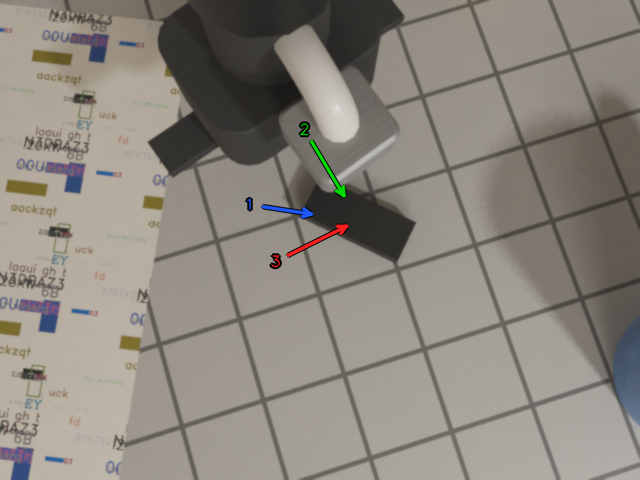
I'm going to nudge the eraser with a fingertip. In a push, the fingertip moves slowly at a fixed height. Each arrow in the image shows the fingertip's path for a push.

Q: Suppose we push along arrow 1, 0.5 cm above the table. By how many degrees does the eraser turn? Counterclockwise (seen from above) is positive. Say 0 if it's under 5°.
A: 0

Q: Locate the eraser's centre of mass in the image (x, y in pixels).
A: (358, 220)
